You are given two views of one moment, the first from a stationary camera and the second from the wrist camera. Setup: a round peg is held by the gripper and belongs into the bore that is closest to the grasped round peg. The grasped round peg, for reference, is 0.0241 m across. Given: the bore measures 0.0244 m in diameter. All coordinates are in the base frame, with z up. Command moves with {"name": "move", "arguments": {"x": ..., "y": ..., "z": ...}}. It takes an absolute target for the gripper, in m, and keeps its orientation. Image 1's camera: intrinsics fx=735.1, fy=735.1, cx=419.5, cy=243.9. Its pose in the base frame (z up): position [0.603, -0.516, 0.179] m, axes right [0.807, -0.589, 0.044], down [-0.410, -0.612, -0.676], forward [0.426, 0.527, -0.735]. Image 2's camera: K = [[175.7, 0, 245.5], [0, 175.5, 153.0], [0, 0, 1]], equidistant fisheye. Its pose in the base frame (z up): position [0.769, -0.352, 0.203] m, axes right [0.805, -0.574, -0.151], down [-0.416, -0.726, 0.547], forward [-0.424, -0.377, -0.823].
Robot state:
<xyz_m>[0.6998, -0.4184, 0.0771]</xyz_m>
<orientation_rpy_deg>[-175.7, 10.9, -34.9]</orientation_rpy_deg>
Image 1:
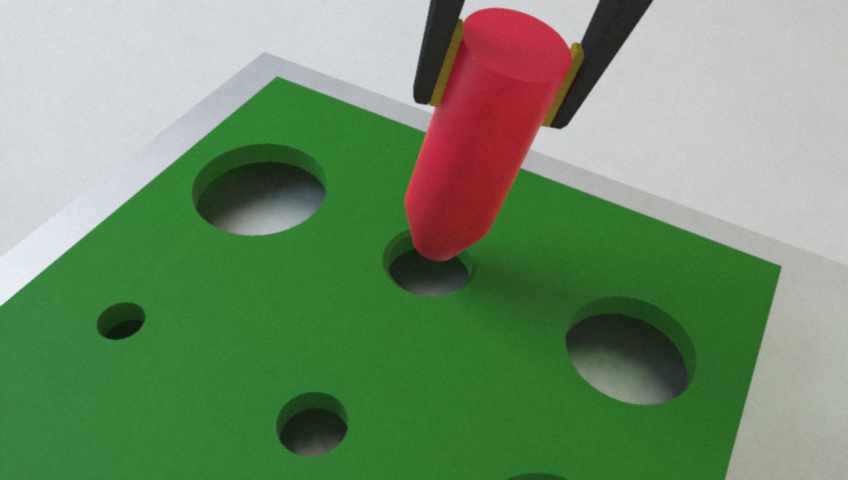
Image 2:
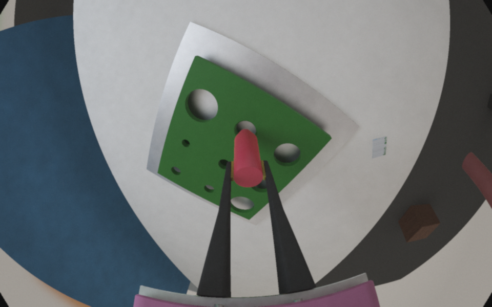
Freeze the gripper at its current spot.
{"name": "move", "arguments": {"x": 0.6998, "y": -0.4184, "z": 0.0771}}
